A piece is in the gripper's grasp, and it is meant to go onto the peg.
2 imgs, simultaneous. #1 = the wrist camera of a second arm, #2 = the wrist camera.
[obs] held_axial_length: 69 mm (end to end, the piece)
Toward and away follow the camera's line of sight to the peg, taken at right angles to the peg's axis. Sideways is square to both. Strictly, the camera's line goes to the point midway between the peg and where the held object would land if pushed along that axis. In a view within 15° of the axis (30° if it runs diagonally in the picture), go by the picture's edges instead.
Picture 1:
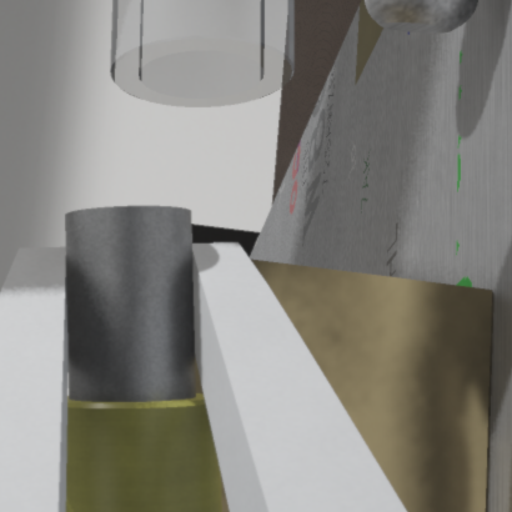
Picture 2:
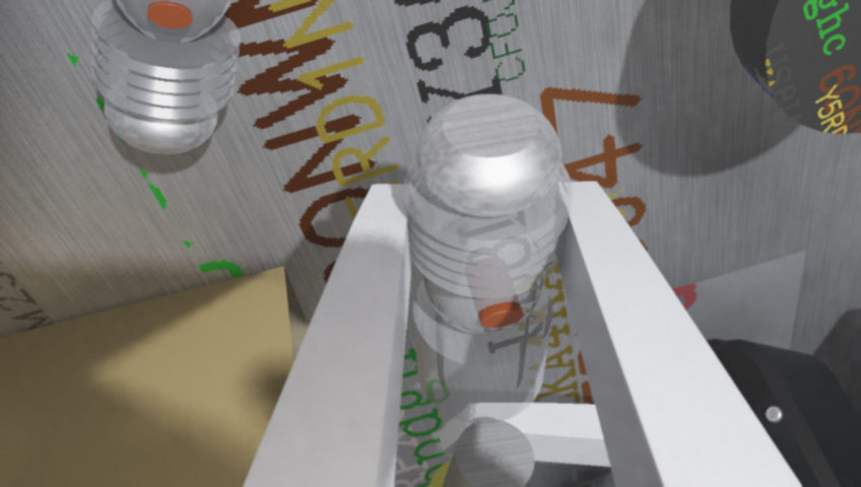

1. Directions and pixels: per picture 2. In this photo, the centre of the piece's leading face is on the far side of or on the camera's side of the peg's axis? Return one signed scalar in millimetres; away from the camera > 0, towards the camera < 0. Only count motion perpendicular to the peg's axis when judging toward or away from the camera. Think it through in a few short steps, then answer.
Picture 2: leading end at (480, 367), peg at (495, 455)
Picture 1: leading end at (200, 75), peg at (127, 213)
Let g be the gap along the axis, d the offset away from picture 2's camera, and s the offset to the right in picture 2
s ≈ -9.9 mm
In picture 2 it looks 15.5 mm out along the axis: 0.45 g + 0.89 d + 0.05 s = 15.5
In picture 1 it looks 20.2 mm out along the axis: 0.99 g + 0.06 d + 0.1 s = 20.2
Solving: g = 21.0 mm, d = 7.4 mm
Answer: +7.4
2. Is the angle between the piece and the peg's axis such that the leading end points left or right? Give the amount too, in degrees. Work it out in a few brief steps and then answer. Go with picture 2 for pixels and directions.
Leading end at (480, 367)
50 mm back along its center line: (486, 211)
If it were straight, that would be at (530, 219)
The difference has a component of 43.1 px left
At about 5.89 px/mm, that's 43.1 / 5.89 = 7.3 mm
Its tail end leans asin(7.3 / 50) = 8° that way, so its leading end points right
Answer: 8° right
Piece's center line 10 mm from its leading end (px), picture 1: (201, 13)
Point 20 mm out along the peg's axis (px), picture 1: (124, 77)
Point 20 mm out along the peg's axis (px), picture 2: (512, 415)
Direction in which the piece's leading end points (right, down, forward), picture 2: [0.03, 0.65, 0.76]
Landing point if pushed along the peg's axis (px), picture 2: (465, 412)
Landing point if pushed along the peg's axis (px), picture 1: (204, 214)
